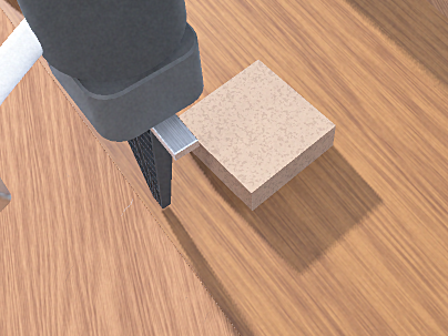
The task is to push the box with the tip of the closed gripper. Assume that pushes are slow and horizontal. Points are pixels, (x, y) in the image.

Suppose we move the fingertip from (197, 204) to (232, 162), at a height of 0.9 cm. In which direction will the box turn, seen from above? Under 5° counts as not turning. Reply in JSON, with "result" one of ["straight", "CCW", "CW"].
{"result": "straight"}
